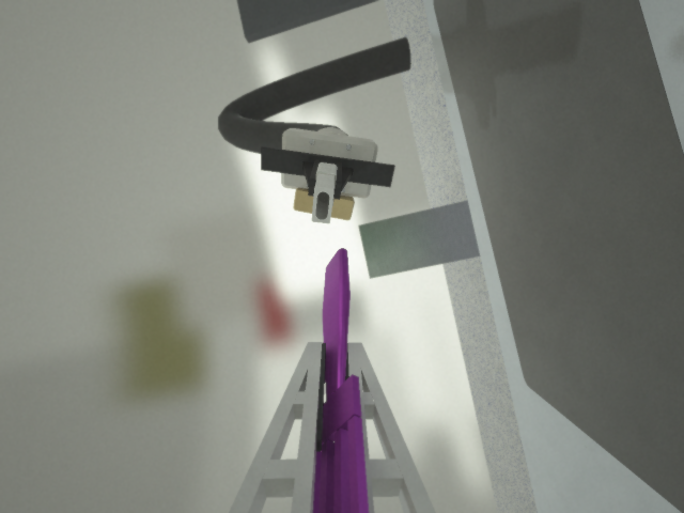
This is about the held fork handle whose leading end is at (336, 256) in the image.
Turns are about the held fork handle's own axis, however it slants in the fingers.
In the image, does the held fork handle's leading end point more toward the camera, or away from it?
Away
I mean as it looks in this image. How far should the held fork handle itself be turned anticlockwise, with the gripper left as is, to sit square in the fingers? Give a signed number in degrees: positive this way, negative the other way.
32
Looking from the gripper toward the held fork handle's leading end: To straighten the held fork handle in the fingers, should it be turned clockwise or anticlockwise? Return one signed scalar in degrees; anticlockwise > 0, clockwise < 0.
32
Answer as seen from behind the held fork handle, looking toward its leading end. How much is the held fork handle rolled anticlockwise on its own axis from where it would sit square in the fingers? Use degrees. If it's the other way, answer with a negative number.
-32
